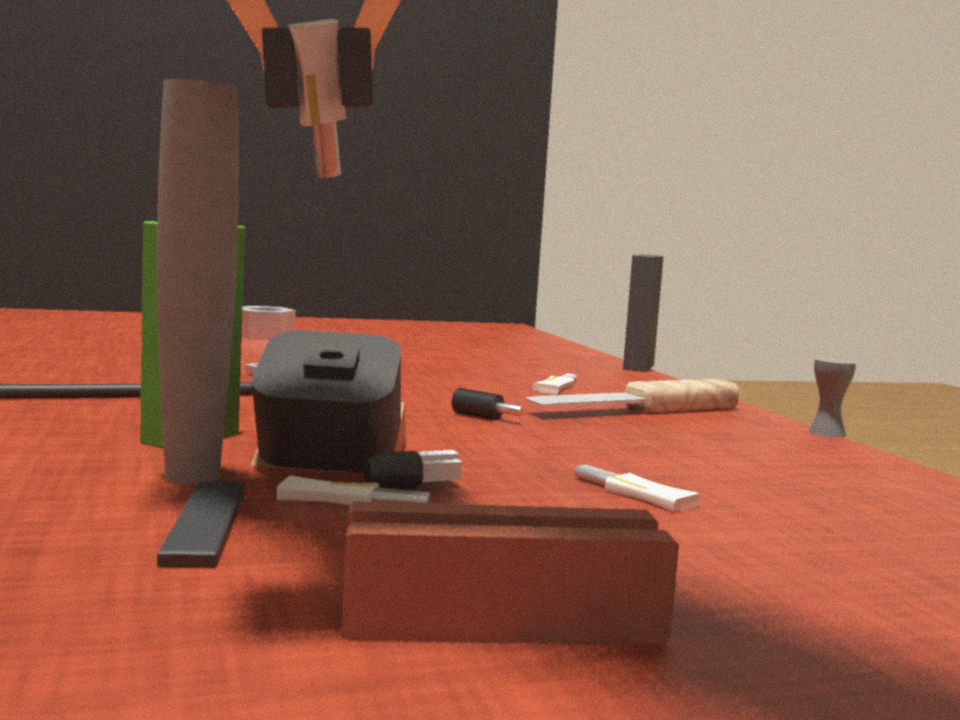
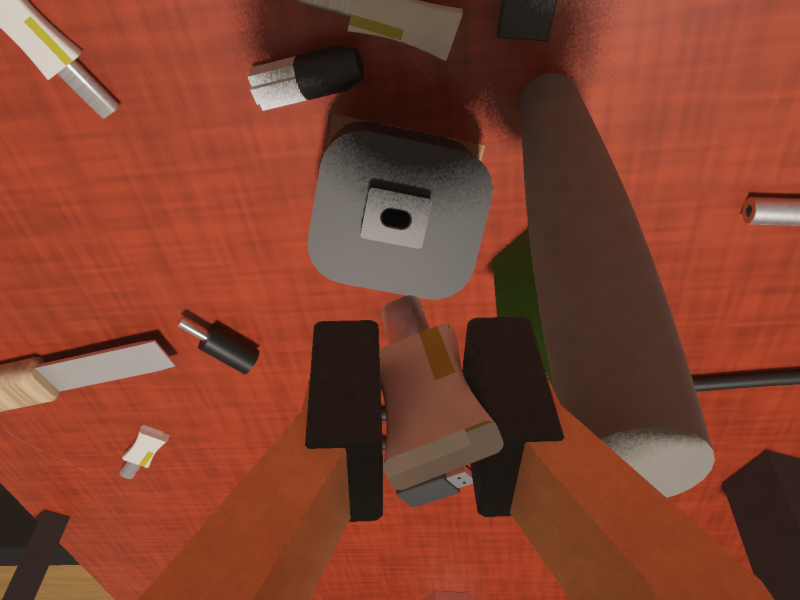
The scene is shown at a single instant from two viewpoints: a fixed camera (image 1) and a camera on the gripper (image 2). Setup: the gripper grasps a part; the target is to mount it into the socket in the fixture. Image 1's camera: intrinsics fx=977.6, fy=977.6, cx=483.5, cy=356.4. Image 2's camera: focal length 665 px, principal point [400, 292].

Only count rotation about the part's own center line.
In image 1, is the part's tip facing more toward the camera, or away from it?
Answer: away
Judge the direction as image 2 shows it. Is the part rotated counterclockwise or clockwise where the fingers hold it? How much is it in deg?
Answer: counterclockwise, 21°
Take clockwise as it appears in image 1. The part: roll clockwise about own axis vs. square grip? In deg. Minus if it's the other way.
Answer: -21
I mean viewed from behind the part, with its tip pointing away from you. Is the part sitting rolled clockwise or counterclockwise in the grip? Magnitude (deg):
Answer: counterclockwise, 21°
